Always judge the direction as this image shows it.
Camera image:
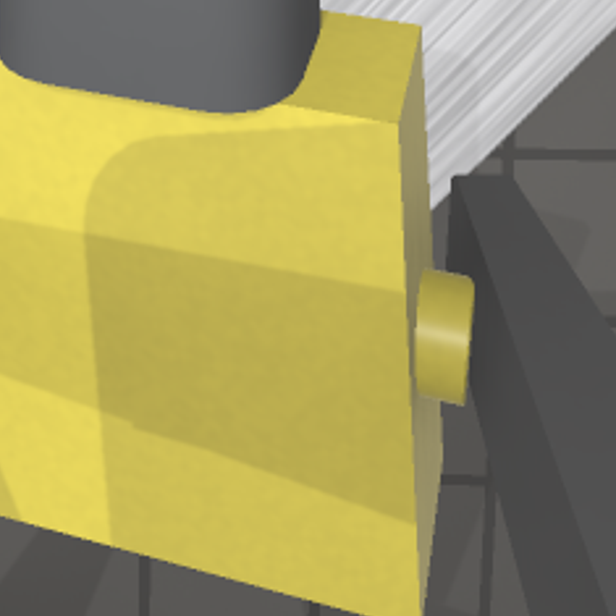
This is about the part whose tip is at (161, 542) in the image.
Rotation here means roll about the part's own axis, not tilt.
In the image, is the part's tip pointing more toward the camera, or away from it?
Away

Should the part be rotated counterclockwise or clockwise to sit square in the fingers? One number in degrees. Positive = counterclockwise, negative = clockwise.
+17

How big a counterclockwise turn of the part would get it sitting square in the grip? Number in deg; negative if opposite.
+17
